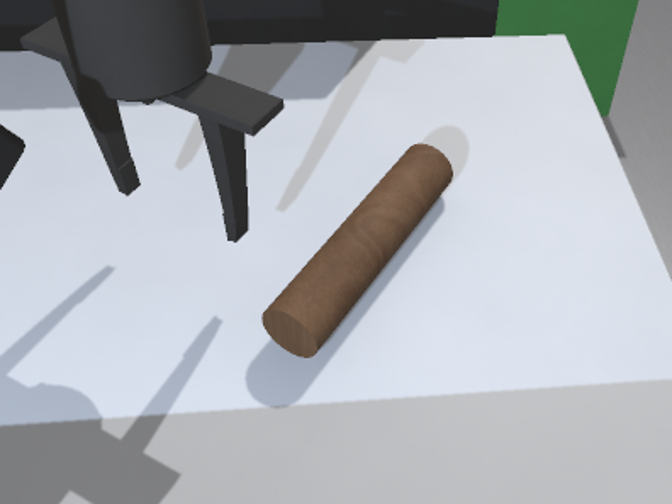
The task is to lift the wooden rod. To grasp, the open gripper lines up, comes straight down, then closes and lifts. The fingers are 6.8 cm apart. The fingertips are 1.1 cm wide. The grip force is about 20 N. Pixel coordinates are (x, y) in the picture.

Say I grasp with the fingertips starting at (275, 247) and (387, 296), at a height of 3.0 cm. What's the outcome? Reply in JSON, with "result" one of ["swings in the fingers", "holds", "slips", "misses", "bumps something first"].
{"result": "slips"}
